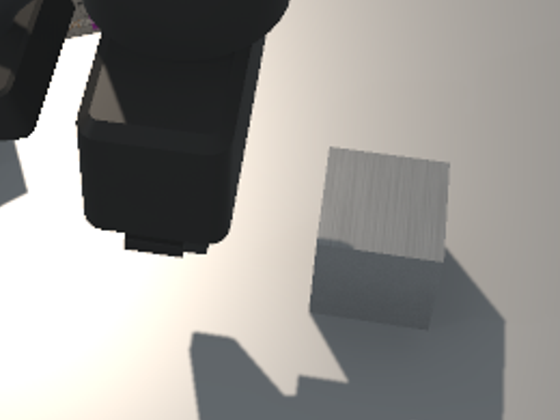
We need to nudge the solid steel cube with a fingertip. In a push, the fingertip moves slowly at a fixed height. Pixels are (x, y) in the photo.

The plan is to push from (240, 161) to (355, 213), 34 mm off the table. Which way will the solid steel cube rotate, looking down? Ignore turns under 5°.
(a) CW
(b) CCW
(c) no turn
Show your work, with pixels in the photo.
In the photo, it goes mostly right.
The center of mass is at (378, 238). Projected to the push's height, it's at (381, 222).
The push's line passes through the center of mass.
Pushing right, through the center of mass, slides it with almost no turn.
Answer: c
